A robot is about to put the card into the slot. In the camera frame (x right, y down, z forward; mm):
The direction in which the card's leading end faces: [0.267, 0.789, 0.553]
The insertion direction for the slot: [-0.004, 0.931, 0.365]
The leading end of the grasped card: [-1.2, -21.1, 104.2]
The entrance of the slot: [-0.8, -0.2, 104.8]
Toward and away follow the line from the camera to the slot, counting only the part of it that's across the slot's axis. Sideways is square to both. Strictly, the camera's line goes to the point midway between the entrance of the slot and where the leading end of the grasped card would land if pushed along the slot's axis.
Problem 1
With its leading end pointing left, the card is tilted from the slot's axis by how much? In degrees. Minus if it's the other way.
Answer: -16

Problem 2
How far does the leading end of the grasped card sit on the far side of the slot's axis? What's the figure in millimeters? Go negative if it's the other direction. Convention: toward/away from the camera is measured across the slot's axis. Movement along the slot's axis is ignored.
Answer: +7

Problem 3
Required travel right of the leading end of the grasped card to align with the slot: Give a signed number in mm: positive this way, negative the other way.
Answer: 0

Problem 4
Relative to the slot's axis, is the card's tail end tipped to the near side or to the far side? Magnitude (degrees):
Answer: 13° to the near side
